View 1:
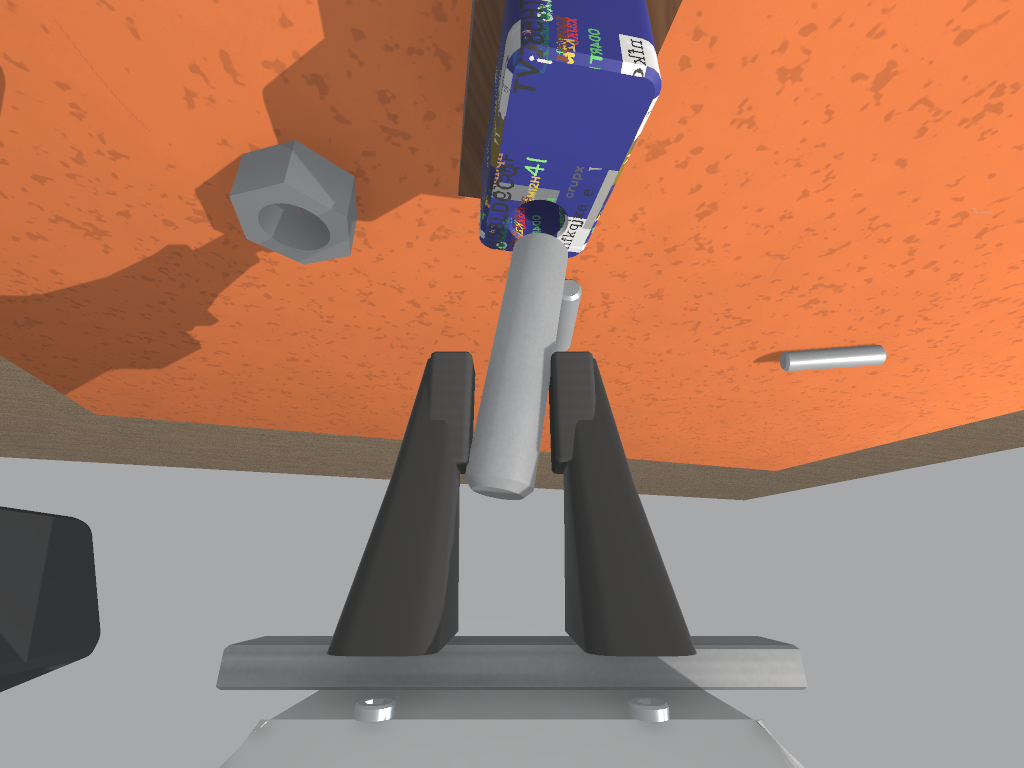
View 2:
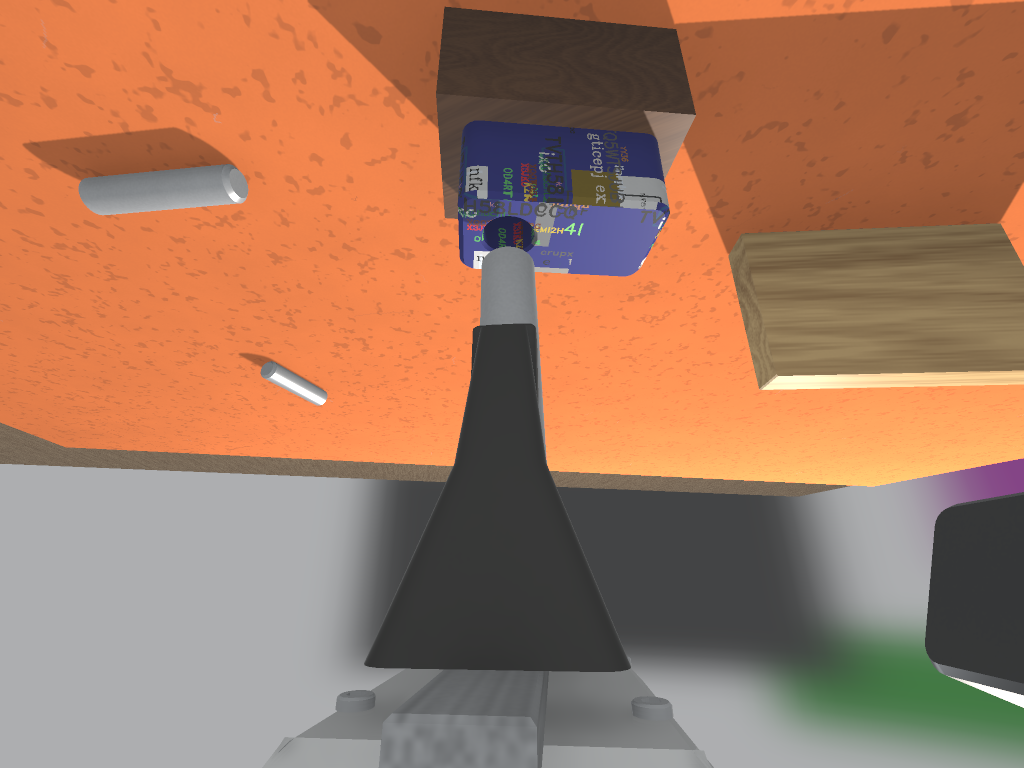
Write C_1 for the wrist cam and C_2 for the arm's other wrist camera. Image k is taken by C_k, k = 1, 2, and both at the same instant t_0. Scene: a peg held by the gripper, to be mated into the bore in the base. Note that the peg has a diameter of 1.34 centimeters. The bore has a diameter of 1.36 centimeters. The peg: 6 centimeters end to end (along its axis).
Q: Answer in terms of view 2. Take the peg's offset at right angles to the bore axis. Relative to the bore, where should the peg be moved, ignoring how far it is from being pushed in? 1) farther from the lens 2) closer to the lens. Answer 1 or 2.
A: 2
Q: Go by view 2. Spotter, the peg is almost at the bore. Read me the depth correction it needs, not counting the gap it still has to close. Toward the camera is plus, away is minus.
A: +0.7 mm
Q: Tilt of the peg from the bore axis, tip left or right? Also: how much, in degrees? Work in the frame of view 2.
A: 1° left
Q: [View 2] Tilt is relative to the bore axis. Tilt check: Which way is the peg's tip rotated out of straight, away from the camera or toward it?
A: The tip is rotated 10° away from the camera.
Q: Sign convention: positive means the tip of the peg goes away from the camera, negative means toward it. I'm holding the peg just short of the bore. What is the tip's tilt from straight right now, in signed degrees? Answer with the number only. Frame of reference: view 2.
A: 10
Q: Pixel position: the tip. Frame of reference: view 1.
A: (541, 247)
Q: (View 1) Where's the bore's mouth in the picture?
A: (538, 223)
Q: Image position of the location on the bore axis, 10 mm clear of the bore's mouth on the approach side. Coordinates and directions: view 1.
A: (539, 255)
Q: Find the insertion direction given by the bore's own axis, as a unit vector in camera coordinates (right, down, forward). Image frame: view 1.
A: [0.00, -0.92, 0.39]
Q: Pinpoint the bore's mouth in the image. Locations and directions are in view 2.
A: (508, 237)
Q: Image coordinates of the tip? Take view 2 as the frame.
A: (507, 262)
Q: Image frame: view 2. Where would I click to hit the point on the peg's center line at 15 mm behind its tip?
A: (508, 306)
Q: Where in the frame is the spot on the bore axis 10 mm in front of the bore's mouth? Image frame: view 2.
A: (508, 268)
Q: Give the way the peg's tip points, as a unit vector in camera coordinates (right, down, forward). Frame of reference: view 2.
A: [-0.02, -0.84, 0.54]
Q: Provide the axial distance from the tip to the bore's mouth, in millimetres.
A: 7.6
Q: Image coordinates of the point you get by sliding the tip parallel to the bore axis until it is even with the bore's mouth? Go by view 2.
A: (508, 239)
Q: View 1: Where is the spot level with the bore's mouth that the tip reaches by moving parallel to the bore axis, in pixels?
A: (540, 223)
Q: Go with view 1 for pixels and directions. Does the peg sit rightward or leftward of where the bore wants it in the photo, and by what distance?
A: Rightward, 0.7 mm
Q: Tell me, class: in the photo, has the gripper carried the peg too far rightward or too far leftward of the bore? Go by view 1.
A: It has carried it too far rightward.
